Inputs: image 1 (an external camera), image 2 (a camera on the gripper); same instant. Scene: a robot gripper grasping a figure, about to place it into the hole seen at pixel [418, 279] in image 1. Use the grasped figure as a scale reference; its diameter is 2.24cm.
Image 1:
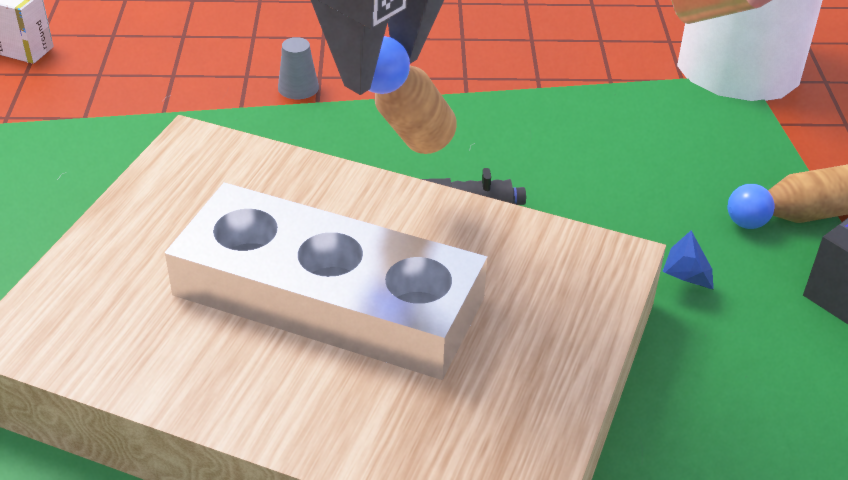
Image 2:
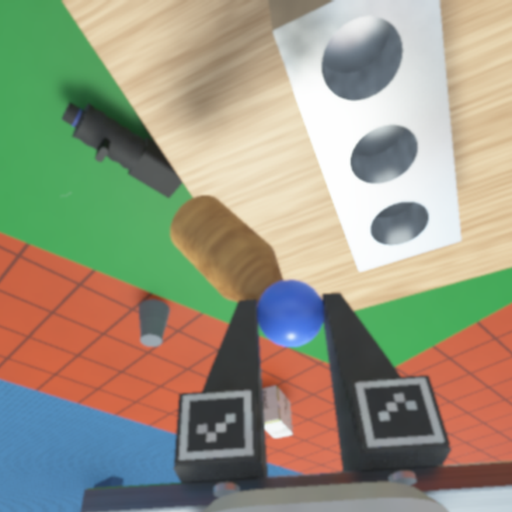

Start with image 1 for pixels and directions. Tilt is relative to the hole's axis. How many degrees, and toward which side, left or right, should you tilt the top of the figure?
19.6 degrees, right
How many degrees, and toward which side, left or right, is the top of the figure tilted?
19.6 degrees, left
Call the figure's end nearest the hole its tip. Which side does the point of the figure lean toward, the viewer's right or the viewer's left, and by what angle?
The viewer's right, 19.6°
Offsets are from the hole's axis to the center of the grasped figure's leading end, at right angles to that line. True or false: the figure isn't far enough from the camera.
False
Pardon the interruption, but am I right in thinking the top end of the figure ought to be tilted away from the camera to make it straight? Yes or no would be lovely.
Yes
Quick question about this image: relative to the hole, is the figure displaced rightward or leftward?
It's displaced rightward.
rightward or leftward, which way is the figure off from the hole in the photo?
rightward
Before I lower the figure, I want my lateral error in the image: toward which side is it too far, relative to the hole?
The right.
